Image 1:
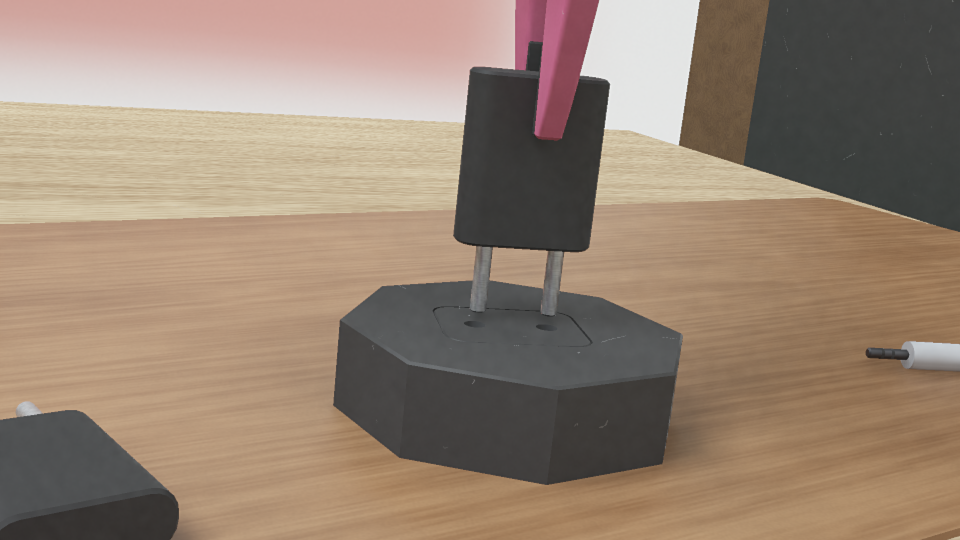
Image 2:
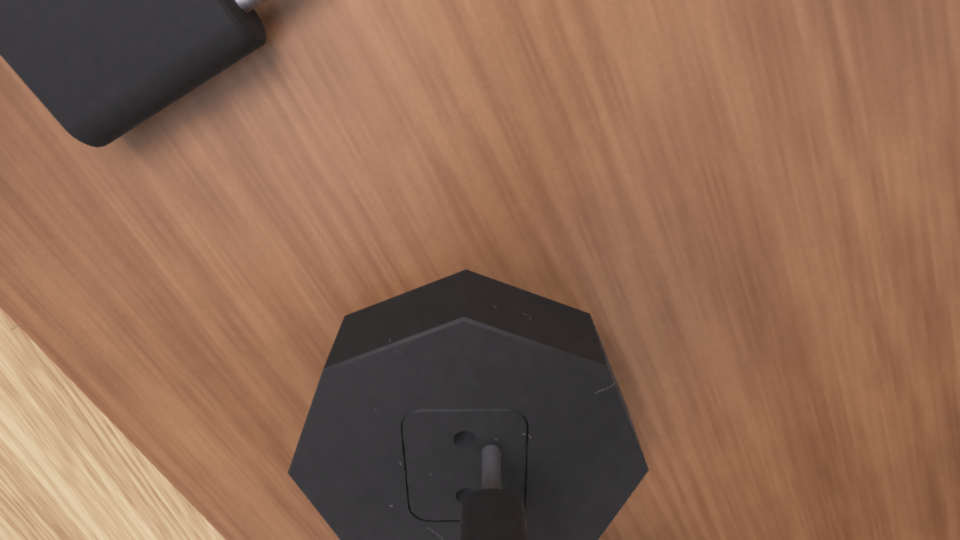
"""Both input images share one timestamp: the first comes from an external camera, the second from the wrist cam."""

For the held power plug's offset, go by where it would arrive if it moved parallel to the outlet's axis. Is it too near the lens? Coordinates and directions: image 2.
No
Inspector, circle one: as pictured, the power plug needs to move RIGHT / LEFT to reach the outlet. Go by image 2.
Left
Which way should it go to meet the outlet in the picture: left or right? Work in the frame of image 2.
Left
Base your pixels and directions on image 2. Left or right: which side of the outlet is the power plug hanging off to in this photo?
right
